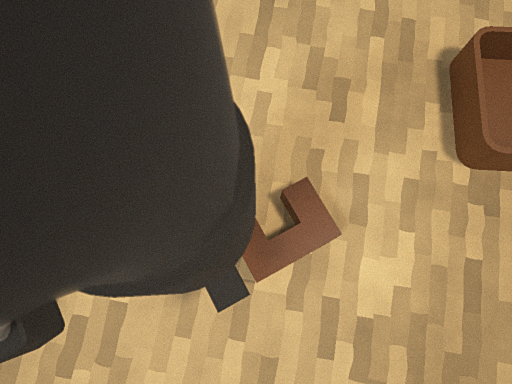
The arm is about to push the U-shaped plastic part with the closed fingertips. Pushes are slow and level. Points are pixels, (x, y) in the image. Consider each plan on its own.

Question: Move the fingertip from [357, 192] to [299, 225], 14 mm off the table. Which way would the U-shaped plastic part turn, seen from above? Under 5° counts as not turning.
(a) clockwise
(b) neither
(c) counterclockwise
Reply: b

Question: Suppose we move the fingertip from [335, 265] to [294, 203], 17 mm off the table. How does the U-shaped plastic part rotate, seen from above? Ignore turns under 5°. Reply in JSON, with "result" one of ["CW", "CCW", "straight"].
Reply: {"result": "CCW"}

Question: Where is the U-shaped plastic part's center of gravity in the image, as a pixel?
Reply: [283, 233]

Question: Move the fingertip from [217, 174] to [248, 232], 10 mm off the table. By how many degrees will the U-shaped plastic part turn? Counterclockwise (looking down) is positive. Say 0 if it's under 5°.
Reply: 18

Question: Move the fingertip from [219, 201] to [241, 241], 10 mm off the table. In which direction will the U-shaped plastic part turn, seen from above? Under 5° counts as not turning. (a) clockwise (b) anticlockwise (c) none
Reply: b

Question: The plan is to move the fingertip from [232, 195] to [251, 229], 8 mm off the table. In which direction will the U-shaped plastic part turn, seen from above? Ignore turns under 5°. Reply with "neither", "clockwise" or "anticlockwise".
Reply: anticlockwise

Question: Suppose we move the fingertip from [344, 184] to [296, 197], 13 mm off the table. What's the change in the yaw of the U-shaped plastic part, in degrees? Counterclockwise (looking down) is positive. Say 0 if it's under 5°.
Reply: 14

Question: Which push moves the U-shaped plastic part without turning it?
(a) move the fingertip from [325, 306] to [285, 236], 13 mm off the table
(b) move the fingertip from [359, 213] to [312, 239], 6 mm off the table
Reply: (a)

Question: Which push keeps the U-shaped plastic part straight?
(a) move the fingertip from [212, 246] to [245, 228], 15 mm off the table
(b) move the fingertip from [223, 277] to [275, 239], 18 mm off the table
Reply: (b)
